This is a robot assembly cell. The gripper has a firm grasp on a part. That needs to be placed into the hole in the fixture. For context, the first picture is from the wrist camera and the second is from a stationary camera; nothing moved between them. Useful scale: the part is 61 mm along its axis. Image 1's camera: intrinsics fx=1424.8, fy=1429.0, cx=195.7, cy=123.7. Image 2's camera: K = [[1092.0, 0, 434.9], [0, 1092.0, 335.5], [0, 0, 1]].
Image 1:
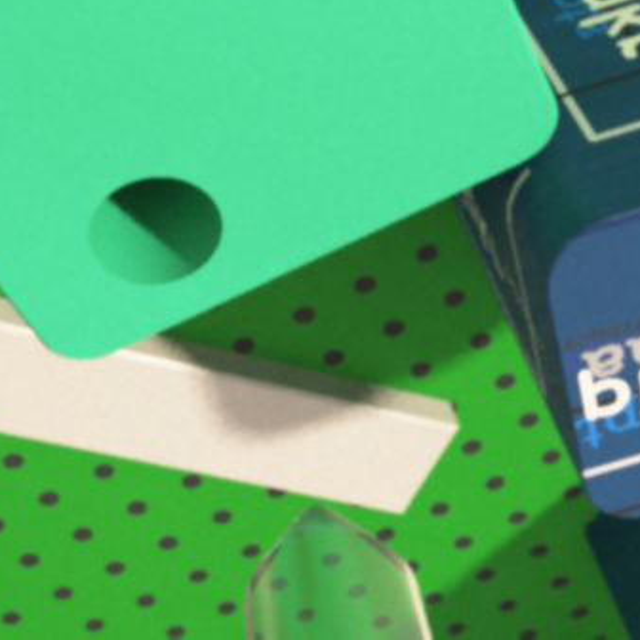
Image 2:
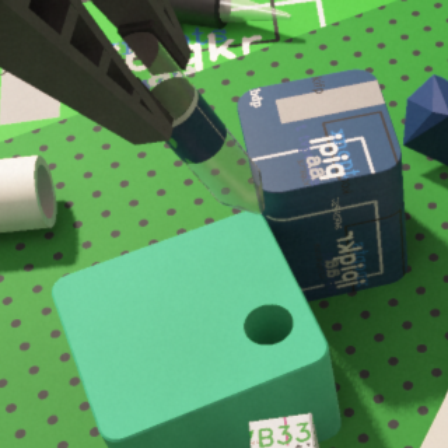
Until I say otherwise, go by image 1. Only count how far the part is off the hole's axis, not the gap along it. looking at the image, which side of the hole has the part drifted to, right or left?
right

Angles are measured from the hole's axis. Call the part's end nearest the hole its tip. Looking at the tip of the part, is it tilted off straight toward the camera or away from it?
Away

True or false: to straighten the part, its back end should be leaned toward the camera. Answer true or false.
false

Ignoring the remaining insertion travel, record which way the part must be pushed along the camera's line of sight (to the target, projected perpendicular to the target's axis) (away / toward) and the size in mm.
Toward, 3 mm

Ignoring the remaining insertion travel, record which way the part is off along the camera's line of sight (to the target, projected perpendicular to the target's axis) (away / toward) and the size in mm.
Away, 3 mm

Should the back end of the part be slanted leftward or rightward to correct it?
It should be slanted rightward.
